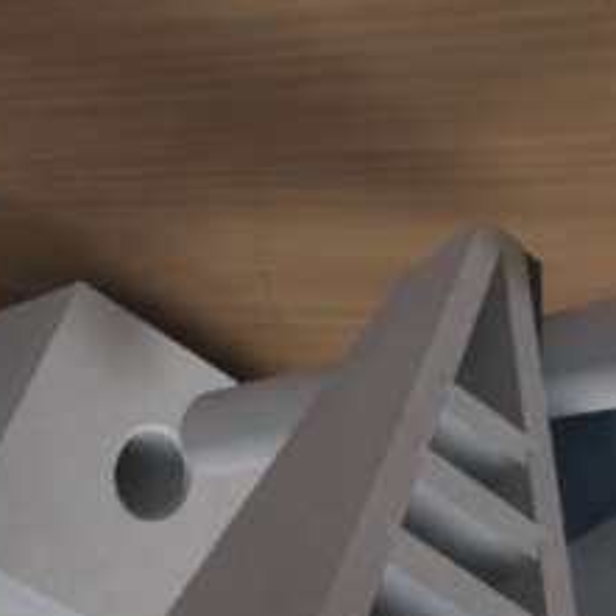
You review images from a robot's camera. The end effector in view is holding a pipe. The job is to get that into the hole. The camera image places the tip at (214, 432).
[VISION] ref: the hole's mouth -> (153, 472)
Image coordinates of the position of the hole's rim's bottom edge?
(158, 514)
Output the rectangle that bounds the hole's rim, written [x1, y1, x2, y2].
[117, 429, 187, 515]
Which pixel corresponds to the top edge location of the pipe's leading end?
(209, 391)
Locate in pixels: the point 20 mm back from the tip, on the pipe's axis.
(342, 406)
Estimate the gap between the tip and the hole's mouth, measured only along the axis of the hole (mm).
10
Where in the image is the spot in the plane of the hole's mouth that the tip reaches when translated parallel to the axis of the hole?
(157, 445)
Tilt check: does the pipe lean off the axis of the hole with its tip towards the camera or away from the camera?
away
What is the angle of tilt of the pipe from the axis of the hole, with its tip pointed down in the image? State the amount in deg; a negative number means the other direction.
-1
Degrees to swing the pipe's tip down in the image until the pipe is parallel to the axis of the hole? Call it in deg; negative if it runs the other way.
1
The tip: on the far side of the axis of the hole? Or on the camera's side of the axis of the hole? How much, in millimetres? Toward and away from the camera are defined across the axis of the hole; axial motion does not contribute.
1 mm to the far side
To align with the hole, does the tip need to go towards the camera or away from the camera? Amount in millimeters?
1 mm towards
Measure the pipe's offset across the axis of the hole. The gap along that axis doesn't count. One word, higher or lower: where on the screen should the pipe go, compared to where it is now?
lower
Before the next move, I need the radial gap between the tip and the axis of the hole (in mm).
2
